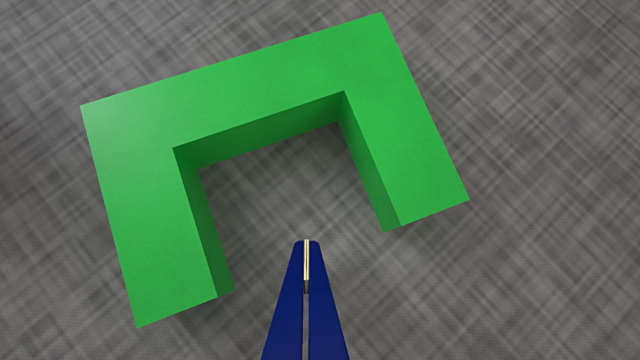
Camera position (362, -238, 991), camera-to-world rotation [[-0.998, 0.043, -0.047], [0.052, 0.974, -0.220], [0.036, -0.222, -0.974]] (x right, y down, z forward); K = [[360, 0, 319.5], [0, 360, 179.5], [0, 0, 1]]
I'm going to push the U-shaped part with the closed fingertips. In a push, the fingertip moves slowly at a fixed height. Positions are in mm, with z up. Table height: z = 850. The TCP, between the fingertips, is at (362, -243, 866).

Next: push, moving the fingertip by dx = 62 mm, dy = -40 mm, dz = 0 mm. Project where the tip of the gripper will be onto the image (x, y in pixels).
(127, 141)

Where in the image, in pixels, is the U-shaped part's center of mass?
(270, 145)

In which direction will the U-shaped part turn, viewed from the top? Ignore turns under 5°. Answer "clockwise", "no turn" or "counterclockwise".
clockwise

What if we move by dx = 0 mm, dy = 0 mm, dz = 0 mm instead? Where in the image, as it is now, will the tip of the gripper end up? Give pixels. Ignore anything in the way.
(305, 246)

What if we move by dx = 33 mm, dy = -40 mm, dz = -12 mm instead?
(218, 148)
